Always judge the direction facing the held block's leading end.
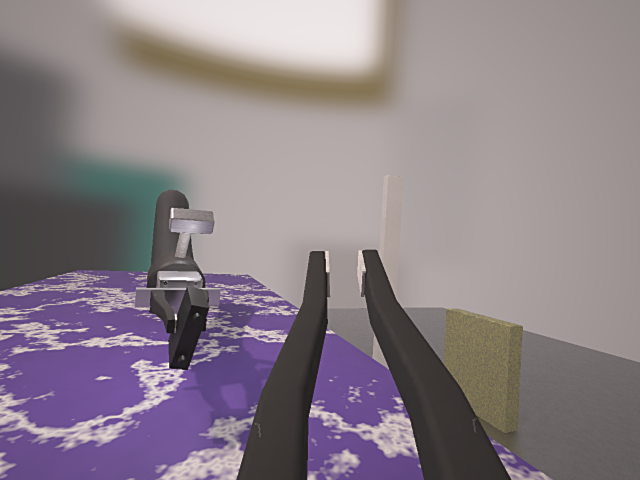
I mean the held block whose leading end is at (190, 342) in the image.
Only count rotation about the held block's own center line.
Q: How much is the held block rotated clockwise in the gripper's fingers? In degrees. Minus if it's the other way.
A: 12

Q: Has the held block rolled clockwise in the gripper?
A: Yes
